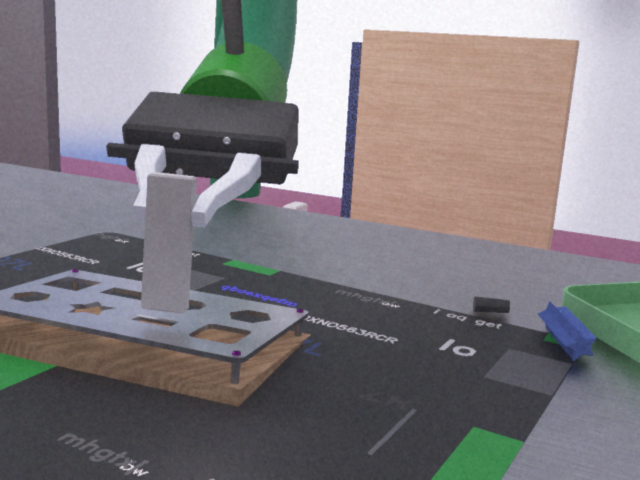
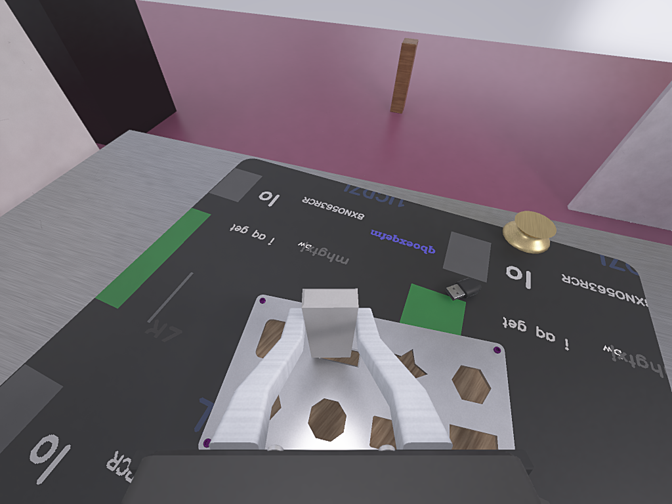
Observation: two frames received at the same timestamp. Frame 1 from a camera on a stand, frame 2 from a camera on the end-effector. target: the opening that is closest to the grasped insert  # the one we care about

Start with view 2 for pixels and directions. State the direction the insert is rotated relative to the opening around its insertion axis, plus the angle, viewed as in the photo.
counterclockwise, 13°
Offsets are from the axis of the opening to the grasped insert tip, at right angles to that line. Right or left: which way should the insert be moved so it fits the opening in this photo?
right
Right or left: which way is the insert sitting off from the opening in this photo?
left
